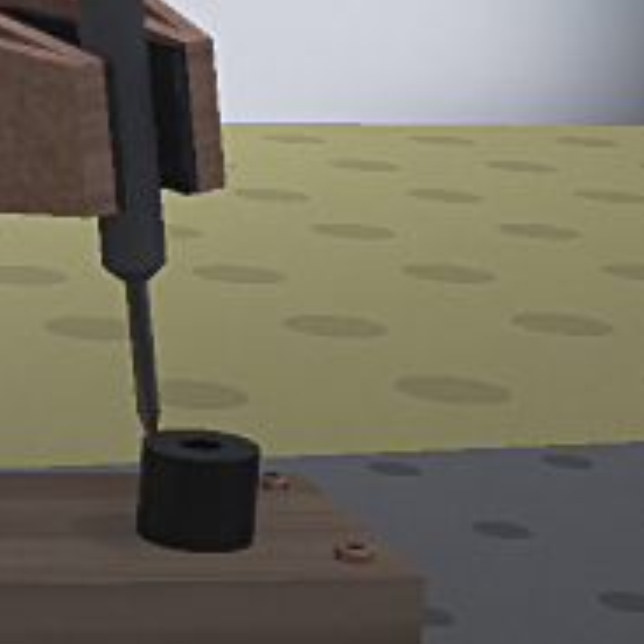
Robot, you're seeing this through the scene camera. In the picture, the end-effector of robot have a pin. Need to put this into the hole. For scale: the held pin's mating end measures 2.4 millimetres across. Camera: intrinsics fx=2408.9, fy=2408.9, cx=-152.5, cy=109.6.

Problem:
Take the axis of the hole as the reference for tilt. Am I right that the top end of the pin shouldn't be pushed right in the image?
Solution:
No
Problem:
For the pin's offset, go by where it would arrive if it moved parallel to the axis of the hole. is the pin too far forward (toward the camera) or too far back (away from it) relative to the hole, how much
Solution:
too far forward, 2.6 mm
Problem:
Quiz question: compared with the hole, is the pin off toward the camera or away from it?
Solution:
Toward it
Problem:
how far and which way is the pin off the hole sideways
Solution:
5.0 mm left
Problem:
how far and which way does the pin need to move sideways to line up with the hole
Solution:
5.0 mm right
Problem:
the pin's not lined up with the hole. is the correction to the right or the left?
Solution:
to the right
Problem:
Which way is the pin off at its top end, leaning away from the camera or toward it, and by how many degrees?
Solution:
Toward the camera, 5°
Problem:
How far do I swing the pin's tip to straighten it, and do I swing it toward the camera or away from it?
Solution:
5°, toward the camera
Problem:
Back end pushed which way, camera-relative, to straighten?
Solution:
Away from the camera.
